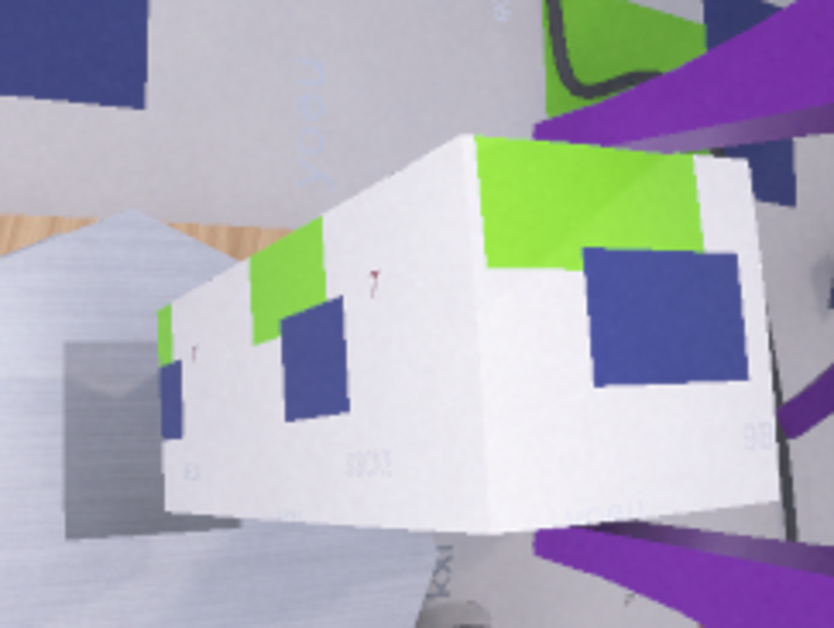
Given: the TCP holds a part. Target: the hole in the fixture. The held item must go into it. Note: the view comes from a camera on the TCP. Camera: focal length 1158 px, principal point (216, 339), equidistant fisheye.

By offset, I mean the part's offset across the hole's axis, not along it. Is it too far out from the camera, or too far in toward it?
Too far out from the camera, 6.3 mm.

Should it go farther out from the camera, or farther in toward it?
Farther in toward the camera, 6.3 mm.

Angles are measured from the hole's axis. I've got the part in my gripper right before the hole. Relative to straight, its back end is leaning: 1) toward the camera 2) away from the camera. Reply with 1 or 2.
1

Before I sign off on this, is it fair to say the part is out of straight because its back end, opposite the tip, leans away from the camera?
No

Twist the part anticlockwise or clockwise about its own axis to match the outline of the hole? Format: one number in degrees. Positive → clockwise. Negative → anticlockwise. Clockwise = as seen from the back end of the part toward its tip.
0

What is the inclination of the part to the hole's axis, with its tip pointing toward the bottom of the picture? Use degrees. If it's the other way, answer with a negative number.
5

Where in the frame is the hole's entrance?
(155, 438)

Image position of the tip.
(256, 408)

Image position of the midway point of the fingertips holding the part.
(557, 339)

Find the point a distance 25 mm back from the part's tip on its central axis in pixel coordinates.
(308, 397)

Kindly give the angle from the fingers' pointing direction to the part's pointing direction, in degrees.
13 degrees

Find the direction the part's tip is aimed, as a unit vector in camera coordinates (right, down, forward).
[-0.30, 0.12, 0.95]

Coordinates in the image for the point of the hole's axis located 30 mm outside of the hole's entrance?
(223, 448)

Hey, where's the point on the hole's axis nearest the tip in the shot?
(220, 447)

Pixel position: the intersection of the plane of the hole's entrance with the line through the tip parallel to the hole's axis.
(187, 403)
